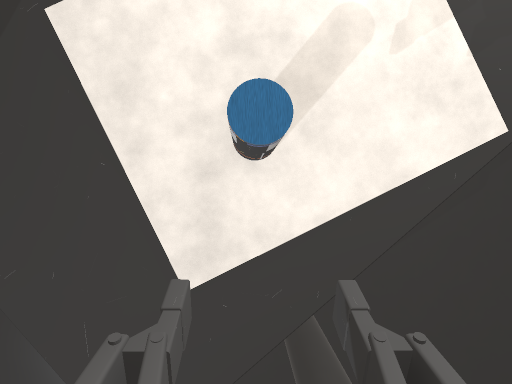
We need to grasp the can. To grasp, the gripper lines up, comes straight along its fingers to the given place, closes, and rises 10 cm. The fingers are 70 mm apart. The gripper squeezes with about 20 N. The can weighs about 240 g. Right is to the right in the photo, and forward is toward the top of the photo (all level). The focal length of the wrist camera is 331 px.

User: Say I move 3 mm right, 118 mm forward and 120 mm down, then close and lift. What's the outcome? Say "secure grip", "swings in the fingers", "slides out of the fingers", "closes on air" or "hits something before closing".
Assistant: secure grip

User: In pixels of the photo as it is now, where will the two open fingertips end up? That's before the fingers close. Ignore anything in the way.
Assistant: (217, 113) and (299, 115)

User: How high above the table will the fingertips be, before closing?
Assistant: 117 mm

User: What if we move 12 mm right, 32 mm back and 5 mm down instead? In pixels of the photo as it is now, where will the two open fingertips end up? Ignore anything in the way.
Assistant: (215, 360) and (354, 360)

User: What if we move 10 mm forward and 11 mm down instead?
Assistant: (194, 273) and (328, 273)

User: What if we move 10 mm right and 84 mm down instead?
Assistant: (223, 262) and (317, 263)

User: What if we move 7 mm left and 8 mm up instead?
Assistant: (172, 305) and (323, 305)
